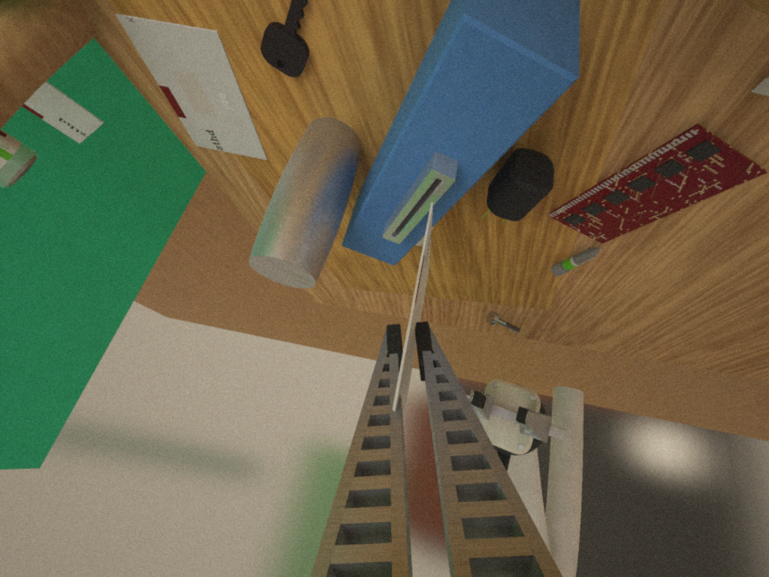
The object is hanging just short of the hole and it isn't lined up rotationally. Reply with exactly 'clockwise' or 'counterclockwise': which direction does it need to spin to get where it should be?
clockwise
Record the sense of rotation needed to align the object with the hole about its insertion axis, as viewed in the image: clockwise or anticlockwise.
clockwise
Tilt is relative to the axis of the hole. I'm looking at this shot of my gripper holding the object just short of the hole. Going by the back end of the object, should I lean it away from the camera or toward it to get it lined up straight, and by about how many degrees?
Away from the camera, 5°
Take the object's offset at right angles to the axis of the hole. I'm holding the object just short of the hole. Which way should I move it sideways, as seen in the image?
Left.
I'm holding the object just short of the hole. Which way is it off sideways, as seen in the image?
Right.
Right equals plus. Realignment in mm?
-11.1 mm
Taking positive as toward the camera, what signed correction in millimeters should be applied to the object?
+5.6 mm
